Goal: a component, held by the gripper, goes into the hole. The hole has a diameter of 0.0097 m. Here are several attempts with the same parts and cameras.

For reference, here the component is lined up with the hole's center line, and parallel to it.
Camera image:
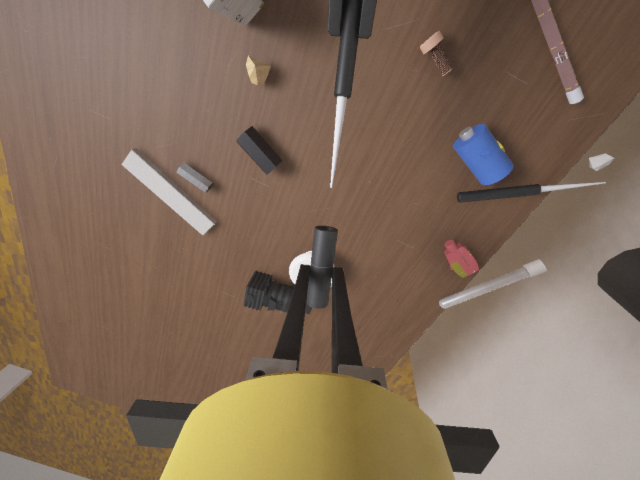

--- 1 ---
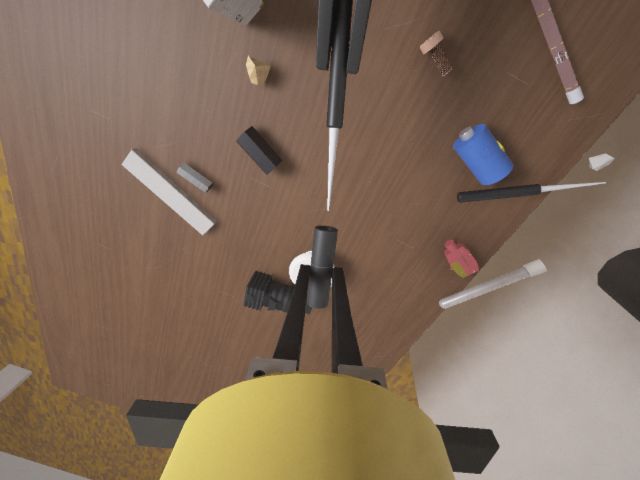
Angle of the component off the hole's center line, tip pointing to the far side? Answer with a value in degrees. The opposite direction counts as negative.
+2.6
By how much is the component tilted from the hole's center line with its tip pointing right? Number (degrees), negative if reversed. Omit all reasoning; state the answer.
+2.6
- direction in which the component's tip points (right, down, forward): [-0.06, 0.95, 0.32]
